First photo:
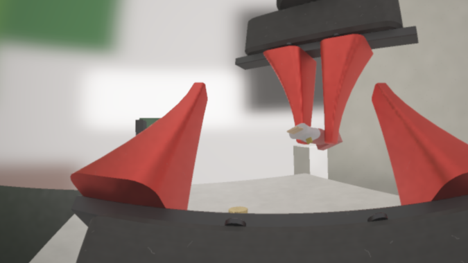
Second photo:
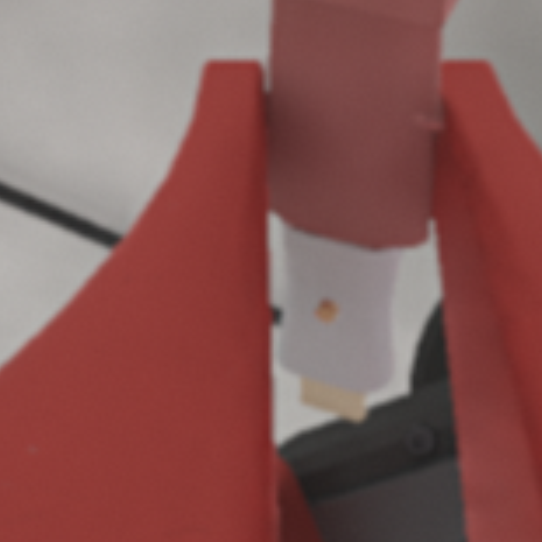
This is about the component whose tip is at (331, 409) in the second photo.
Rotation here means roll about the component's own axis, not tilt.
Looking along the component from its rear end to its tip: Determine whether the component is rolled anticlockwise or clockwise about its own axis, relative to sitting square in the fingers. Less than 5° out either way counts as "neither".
clockwise
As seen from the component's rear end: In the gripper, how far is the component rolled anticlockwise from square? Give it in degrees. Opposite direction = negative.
-23
